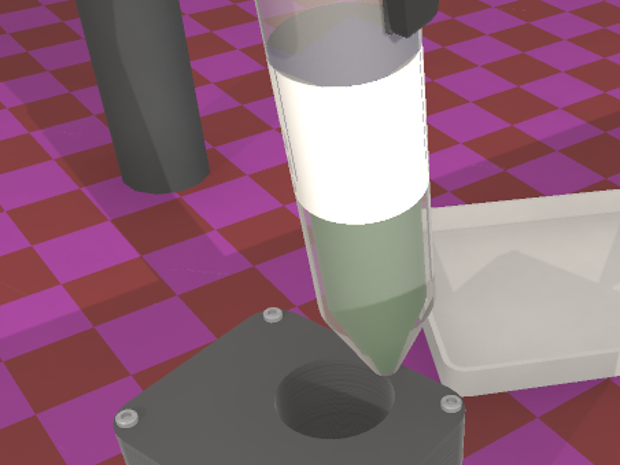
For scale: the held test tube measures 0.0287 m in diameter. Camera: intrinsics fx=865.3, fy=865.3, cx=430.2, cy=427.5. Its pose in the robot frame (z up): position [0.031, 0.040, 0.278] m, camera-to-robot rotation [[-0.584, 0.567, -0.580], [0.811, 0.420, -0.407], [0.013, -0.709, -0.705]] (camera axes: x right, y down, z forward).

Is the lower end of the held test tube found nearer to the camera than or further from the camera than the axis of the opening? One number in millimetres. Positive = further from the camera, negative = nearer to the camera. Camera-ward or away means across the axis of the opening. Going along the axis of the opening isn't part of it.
6
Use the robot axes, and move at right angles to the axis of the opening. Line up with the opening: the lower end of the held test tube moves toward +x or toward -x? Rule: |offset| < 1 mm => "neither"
+x
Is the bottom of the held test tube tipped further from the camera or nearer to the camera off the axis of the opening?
further
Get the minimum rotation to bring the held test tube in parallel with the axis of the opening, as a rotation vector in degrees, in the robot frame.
[3, -9, 0]
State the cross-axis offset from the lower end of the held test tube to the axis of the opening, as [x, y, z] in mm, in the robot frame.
[13.7, -6.6, 0.0]
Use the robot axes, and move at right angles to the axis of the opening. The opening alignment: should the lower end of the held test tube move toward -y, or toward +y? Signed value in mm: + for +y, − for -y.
-7
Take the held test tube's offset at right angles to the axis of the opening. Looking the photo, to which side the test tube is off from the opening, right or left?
Right
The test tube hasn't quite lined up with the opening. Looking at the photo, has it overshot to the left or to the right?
It has overshot to the right.
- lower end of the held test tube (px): (385,365)
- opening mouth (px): (334,396)
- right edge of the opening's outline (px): (394,393)
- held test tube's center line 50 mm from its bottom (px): (366,218)
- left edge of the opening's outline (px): (274,399)
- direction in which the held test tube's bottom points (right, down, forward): [0.04, 0.59, 0.80]
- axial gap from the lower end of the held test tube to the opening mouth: 5 mm
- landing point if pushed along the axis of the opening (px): (386,378)
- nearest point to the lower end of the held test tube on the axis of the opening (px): (333,383)
